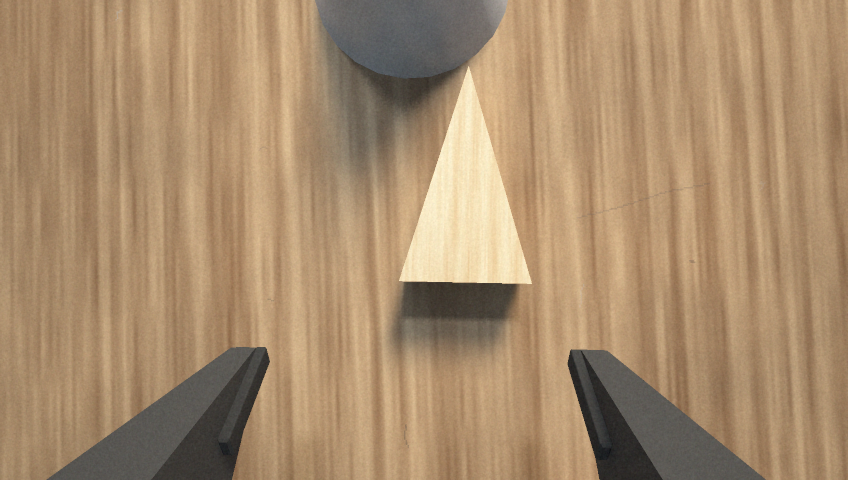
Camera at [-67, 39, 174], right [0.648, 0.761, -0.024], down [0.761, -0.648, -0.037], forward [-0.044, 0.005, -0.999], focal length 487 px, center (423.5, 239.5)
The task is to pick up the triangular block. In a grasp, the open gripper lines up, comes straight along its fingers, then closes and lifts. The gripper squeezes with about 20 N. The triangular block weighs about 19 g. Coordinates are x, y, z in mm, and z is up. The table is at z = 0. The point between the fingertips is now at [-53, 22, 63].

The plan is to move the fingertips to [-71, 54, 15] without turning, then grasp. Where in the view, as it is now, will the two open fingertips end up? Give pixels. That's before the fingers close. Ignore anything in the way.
[358, 219] and [566, 219]

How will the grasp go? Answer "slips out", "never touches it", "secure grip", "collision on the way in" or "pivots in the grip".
secure grip
